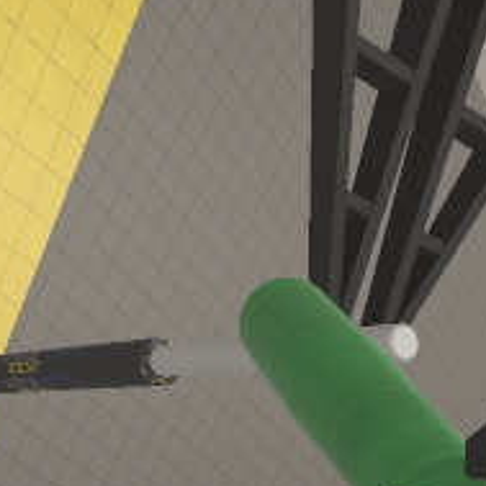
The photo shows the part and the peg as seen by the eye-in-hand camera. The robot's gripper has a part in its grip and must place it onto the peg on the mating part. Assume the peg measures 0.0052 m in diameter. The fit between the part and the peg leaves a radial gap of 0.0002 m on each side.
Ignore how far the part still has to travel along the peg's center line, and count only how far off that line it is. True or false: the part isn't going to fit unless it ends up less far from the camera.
False
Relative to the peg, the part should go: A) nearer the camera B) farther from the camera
B
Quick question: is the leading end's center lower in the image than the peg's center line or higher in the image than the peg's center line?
higher
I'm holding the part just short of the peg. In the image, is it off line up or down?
up
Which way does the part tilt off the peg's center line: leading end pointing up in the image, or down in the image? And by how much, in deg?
18° up
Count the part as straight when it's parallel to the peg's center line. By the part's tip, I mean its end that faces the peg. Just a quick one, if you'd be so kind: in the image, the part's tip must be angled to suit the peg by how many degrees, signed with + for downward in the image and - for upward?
+18°
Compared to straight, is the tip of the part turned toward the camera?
No
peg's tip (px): (405, 342)
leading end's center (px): (286, 325)
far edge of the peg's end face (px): (417, 341)
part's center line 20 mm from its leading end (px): (333, 379)
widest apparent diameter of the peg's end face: 32 px
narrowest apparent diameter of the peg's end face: 25 px
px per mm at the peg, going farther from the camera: 5.8
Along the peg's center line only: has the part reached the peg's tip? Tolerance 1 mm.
no
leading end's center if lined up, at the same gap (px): (442, 339)
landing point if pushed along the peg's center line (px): (250, 328)
